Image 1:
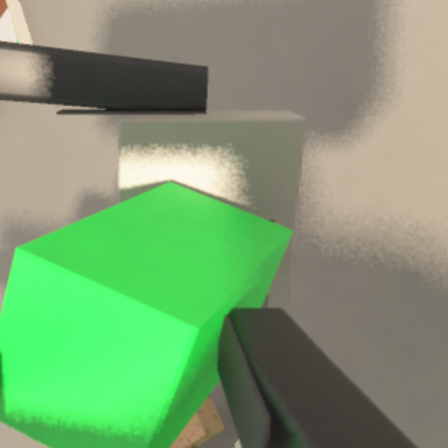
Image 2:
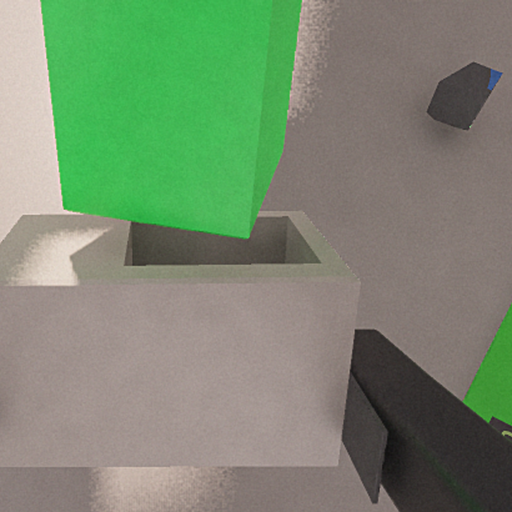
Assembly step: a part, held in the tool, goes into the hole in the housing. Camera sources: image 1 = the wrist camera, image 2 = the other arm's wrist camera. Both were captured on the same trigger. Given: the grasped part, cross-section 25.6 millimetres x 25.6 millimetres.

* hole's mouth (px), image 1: (206, 280)
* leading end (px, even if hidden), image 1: (208, 265)
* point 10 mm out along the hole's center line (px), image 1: (207, 293)
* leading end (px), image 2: (179, 182)
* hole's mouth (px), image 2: (215, 238)
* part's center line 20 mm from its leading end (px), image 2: (182, 36)
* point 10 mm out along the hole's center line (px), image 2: (217, 170)
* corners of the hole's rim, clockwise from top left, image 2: (131, 218), (288, 216), (322, 263), (123, 265)
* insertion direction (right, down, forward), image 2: [0.02, 0.90, 0.43]
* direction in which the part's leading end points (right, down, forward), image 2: [0.02, 0.74, 0.68]
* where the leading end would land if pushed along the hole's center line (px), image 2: (179, 238)
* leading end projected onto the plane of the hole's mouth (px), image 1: (208, 255)

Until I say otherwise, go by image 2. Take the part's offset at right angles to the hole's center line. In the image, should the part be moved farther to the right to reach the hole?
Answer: Yes

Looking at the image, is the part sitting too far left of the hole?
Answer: Yes

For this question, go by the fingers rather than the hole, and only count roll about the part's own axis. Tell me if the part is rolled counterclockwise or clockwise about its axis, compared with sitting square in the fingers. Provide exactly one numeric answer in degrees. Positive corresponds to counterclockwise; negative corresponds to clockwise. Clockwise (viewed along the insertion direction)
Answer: -17

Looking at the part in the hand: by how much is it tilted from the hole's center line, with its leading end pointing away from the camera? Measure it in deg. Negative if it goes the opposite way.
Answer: +17

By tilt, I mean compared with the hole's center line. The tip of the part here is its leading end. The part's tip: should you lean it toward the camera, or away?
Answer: toward

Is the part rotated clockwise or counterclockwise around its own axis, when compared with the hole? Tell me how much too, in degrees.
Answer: clockwise, 17°

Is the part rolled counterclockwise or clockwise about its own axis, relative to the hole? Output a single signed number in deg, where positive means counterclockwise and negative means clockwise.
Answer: -17

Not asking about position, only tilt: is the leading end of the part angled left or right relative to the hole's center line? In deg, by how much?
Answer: left, 1°
